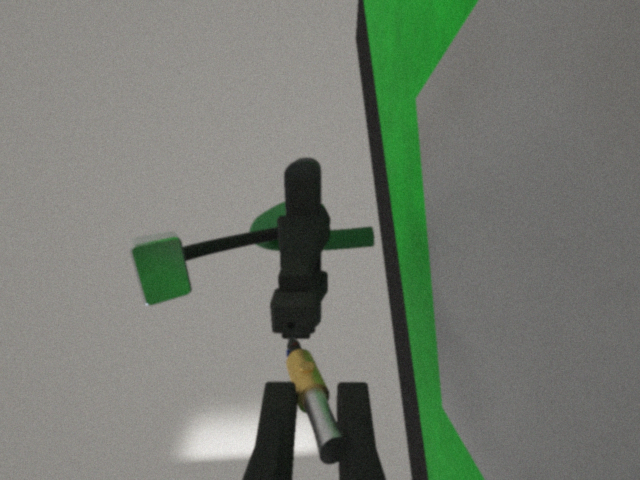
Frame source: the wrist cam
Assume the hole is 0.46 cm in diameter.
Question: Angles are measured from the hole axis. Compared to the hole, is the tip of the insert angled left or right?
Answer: Left.
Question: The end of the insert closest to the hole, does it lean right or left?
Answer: It leans left.
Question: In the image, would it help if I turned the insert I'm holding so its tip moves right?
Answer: Yes
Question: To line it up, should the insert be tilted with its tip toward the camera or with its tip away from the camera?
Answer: Tilt it 13° with its tip toward the camera.
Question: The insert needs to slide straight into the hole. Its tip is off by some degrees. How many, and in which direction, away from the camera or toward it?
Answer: 13 degrees, away from the camera.
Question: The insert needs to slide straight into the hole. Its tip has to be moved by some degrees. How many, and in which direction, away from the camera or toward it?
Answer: 13 degrees, toward the camera.
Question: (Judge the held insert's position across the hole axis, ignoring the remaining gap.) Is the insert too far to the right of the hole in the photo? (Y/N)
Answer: Y
